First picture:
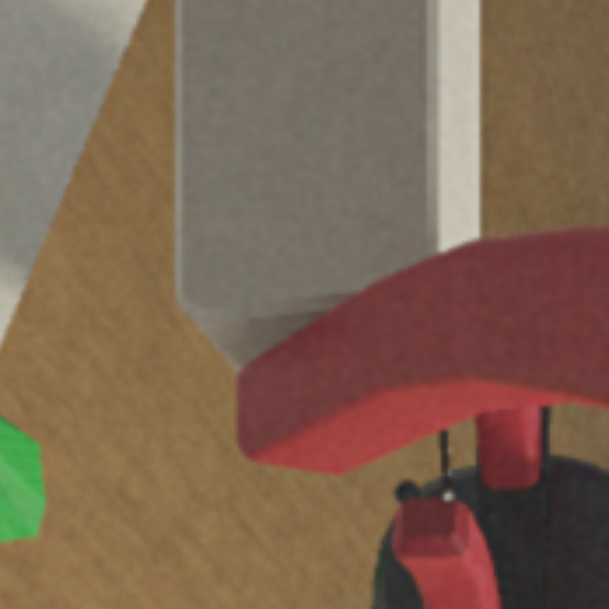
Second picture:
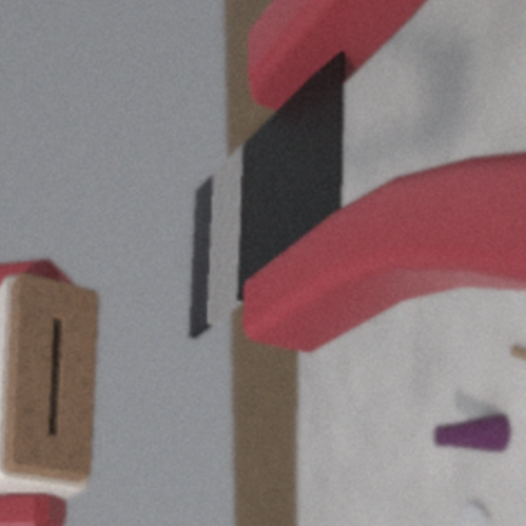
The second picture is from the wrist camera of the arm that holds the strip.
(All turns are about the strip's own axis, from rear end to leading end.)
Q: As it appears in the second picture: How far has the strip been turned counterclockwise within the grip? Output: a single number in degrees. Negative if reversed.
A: -6.1
